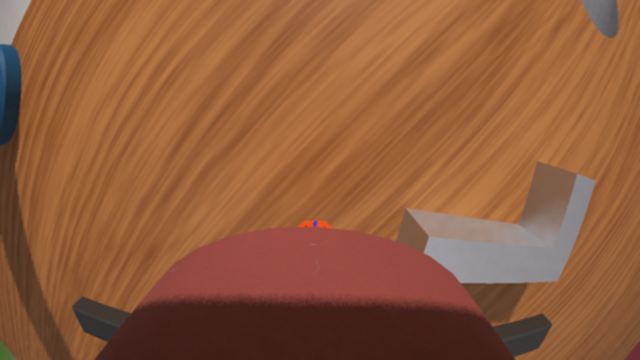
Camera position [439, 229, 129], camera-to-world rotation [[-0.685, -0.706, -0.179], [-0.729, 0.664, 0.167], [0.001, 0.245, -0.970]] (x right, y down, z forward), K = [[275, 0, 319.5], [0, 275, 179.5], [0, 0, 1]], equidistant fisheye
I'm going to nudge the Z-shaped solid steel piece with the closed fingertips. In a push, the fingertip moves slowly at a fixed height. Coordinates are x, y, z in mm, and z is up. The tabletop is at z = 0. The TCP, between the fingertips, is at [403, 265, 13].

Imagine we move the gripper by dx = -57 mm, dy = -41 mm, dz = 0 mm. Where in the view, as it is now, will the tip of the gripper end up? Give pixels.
[450, 244]

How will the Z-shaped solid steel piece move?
It slides along with almost no turn.

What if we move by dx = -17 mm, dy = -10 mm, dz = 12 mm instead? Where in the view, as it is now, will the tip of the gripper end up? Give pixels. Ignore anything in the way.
[359, 248]
